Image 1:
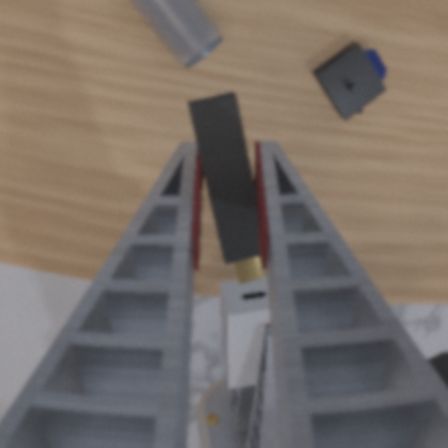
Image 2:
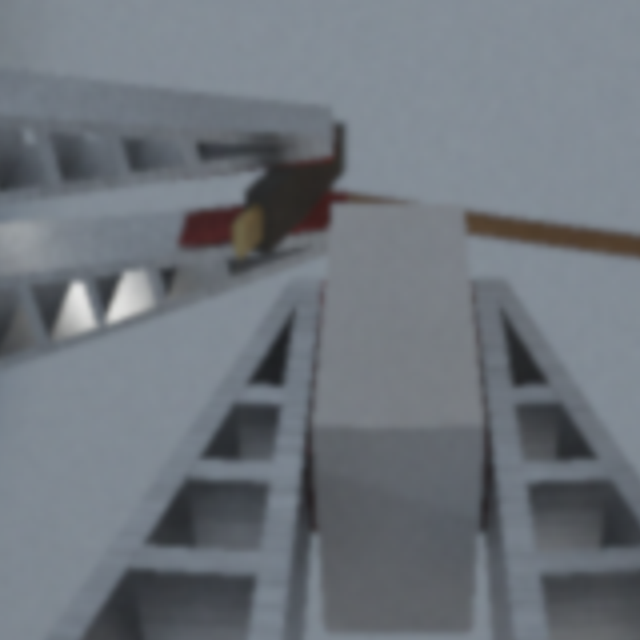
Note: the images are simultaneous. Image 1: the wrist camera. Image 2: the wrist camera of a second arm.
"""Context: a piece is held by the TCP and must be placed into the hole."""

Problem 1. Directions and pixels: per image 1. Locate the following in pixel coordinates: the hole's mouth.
(254, 295)
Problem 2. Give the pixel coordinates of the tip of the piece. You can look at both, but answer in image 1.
(251, 279)
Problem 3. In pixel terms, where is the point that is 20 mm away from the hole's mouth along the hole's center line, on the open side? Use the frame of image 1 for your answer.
(255, 239)
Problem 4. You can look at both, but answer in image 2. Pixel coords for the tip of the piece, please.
(239, 239)
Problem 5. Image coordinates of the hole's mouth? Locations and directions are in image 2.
(393, 339)
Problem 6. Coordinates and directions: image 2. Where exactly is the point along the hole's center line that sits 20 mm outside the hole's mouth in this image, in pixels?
(393, 239)
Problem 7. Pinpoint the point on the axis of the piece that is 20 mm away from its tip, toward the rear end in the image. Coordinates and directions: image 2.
(293, 186)
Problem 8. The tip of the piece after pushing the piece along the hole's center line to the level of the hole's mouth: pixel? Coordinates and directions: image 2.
(209, 372)
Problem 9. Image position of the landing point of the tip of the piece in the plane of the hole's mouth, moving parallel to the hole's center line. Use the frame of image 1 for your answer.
(249, 358)
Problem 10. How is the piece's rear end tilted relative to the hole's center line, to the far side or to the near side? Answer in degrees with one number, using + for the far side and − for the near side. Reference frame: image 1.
13
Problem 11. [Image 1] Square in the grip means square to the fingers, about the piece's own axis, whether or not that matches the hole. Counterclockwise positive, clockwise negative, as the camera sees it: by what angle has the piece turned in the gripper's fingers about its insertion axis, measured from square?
9°
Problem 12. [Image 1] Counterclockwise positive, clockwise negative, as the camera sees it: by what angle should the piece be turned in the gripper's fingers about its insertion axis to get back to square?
-9°
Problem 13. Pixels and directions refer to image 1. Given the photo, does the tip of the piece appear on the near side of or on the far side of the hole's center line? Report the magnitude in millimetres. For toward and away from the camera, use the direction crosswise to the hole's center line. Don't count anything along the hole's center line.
20 mm to the near side
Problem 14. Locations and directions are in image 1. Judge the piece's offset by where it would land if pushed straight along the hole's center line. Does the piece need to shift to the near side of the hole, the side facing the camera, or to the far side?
far
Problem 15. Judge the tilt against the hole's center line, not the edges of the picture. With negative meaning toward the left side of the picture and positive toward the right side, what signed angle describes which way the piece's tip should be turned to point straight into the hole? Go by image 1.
-11°
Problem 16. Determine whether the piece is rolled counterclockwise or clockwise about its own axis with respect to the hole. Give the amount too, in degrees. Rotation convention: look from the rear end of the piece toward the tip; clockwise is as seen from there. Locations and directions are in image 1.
1° counterclockwise
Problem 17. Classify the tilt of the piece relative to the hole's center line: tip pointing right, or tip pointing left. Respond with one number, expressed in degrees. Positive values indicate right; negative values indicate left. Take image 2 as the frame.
-16
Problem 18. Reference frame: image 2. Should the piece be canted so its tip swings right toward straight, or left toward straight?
Right
